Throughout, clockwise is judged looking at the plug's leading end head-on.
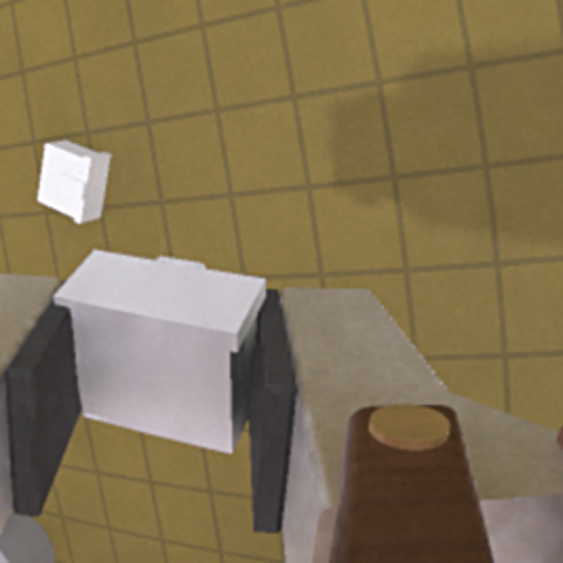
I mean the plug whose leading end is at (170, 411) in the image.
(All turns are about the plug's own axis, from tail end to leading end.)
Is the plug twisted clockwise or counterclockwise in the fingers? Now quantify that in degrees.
counterclockwise, 18°
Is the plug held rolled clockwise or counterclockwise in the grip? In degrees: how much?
counterclockwise, 18°
